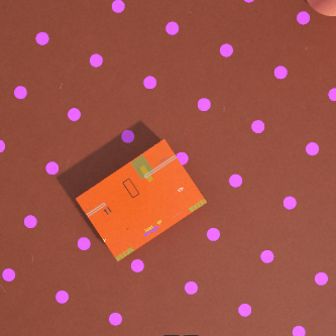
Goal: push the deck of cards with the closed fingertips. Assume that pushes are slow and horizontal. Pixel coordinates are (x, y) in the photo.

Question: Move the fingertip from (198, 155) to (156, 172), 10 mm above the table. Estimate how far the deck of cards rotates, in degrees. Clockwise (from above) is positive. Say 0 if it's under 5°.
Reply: -11
